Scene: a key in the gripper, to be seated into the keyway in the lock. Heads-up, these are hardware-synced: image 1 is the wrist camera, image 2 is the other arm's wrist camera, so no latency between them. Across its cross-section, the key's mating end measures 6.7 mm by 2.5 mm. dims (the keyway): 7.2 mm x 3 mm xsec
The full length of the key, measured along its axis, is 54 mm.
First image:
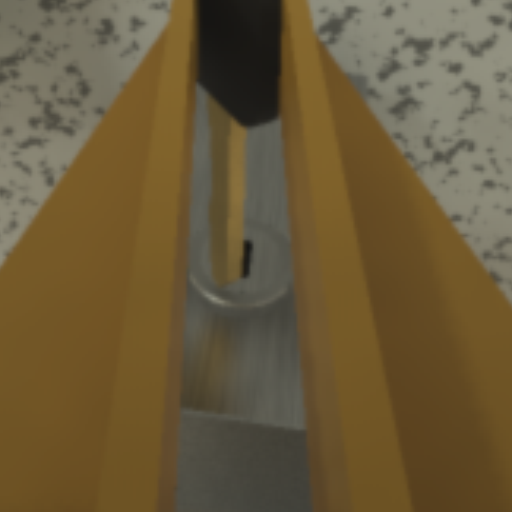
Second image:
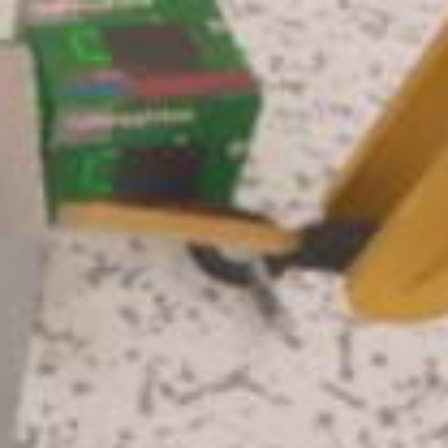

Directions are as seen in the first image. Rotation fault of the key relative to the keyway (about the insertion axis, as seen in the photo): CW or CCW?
CCW

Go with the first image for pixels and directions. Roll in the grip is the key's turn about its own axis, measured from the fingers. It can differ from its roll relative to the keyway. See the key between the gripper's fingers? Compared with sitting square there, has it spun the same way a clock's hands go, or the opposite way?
It has spun the opposite way to a clock's hands, by 28°.

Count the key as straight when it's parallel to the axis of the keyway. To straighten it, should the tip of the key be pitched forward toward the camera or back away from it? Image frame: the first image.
The tip should be pitched back away from the camera.

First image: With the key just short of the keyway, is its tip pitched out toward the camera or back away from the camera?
Out toward the camera

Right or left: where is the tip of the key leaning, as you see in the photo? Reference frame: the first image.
right

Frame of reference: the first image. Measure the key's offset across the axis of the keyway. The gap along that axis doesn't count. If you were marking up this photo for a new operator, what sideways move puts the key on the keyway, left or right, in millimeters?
Right, 2 mm

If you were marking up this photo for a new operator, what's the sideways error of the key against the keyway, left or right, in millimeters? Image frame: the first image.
Left, 2 mm

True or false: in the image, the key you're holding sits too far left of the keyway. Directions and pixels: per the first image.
True

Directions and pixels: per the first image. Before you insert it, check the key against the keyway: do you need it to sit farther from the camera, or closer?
Farther

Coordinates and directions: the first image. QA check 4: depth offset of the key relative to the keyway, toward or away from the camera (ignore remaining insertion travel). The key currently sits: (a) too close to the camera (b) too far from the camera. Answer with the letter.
a
